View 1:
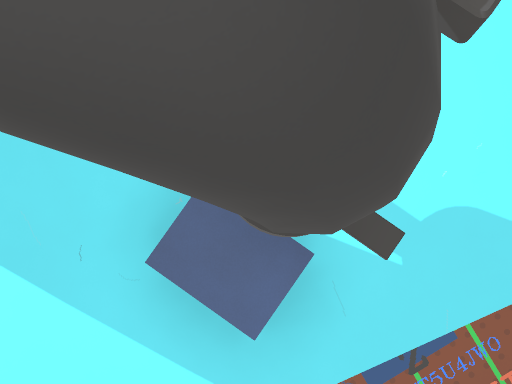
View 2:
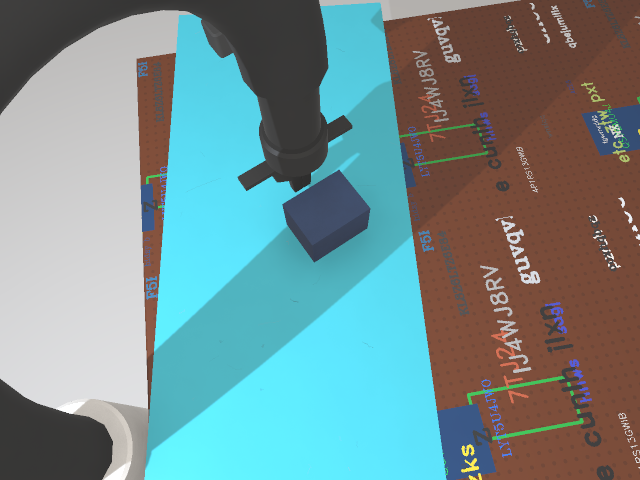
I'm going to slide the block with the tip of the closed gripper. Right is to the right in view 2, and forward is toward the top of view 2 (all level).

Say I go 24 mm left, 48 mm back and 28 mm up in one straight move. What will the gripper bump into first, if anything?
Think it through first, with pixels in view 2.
Path of the gripper's tip: (300, 184) to (271, 216)
Height above the table: 17 mm to 46 mm
After 38 mm, a finger hits the block at (283, 203).
Answer: The block
